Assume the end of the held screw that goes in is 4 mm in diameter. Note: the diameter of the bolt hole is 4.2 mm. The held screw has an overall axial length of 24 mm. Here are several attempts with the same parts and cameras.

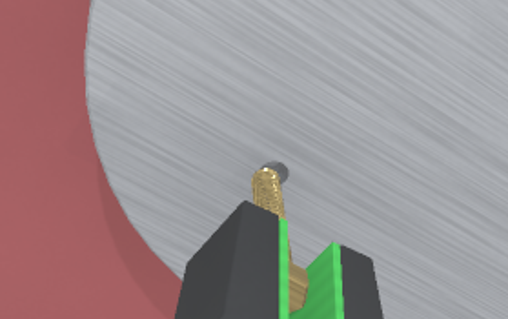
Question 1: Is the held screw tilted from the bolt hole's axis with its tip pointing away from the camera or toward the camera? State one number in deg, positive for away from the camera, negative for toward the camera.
+0.2
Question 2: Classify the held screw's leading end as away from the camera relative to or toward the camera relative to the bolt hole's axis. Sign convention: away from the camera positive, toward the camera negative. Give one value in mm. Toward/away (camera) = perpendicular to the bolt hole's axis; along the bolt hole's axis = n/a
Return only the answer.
+0.5
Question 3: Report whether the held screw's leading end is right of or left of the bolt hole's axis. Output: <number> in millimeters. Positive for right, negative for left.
-1.2
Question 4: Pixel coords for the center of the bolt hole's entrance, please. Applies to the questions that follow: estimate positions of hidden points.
(273, 174)
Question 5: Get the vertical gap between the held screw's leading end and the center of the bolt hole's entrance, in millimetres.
0.2 mm

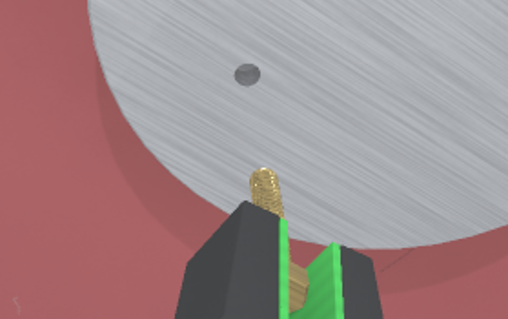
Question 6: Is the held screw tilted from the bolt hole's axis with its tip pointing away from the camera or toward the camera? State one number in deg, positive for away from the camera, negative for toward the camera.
0.0
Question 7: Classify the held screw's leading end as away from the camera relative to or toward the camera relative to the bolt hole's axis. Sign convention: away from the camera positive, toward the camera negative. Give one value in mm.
0.0
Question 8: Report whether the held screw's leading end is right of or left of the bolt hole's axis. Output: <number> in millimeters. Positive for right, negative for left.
0.0
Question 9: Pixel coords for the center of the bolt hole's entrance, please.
(247, 74)
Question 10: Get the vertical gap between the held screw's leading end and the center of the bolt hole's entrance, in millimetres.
28.8 mm

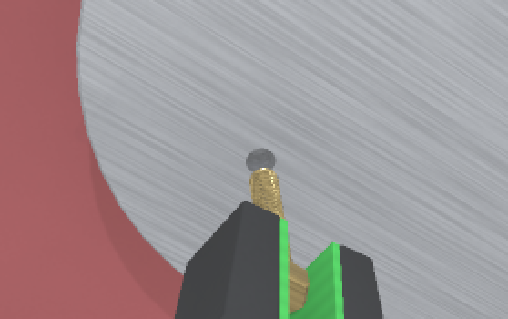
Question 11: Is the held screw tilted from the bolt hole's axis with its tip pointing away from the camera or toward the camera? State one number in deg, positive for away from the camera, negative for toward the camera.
0.0
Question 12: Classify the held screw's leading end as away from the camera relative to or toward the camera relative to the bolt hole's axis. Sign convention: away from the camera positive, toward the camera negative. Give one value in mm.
0.0
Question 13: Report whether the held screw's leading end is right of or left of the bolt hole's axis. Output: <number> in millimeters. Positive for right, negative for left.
0.0
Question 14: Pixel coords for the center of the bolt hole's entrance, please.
(260, 161)
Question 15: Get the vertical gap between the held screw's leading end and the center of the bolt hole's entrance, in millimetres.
4.3 mm

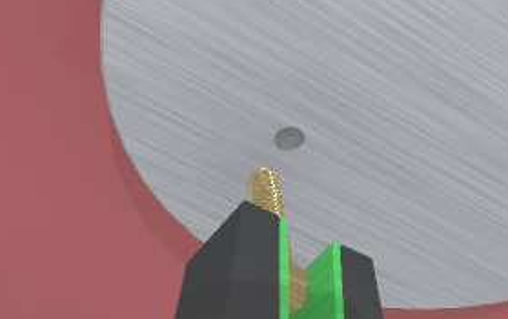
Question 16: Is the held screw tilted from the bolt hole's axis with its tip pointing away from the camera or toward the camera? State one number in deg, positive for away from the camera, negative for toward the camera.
+7.5
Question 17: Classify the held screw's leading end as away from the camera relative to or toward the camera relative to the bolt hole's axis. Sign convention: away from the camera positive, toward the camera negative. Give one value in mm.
+4.8
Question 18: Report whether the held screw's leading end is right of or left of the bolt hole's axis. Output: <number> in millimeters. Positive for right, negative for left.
-4.3
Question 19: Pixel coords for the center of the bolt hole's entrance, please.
(289, 138)
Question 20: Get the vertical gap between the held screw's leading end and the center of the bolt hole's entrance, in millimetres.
2.1 mm

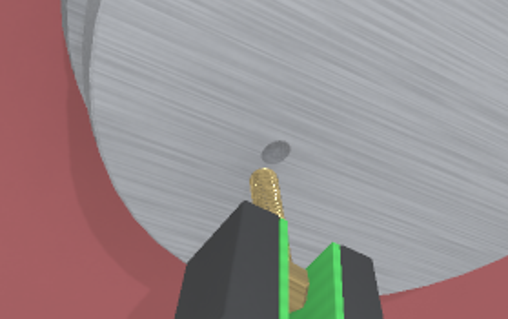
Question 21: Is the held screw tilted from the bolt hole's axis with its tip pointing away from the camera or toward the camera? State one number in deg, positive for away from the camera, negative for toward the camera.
+12.7
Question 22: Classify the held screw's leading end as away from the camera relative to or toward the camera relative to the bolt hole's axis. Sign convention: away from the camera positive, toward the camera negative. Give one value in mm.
+2.2
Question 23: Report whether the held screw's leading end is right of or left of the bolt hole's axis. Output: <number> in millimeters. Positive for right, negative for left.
-3.1
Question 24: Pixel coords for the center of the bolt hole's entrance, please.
(276, 152)
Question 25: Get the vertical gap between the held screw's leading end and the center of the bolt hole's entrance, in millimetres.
1.3 mm
